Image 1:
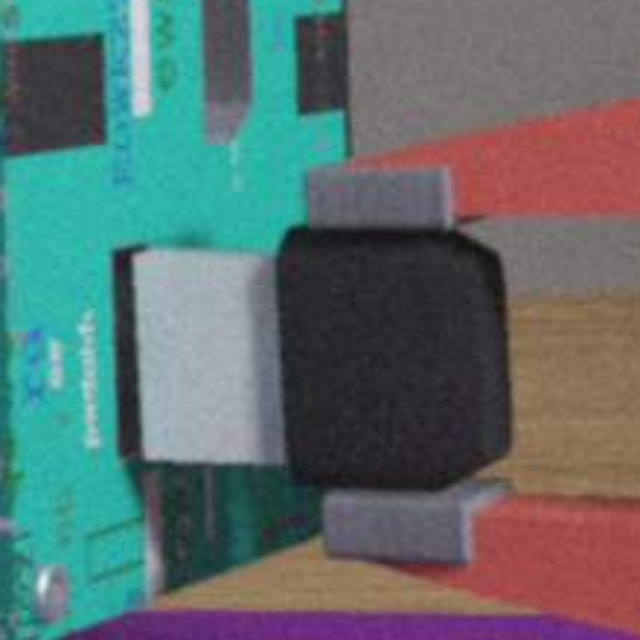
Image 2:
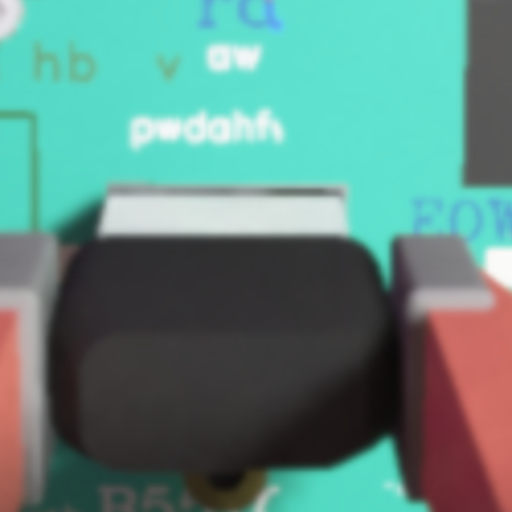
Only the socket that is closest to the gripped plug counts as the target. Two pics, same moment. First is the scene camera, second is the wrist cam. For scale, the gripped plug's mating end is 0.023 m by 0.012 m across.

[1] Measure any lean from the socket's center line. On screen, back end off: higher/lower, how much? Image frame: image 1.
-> Higher, 3°
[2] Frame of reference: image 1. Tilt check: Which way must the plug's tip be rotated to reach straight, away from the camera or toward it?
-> The tip must be rotated 6° away from the camera.
